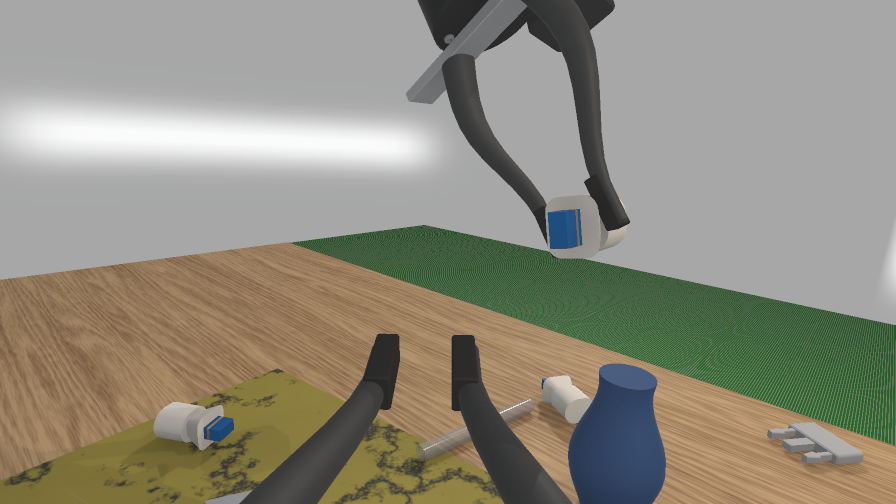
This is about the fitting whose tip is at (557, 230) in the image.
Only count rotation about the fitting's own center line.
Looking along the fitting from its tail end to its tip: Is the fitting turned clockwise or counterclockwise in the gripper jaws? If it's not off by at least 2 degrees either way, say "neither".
counterclockwise
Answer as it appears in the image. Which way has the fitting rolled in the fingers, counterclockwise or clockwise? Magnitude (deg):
23 degrees clockwise
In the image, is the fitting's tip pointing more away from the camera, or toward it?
toward
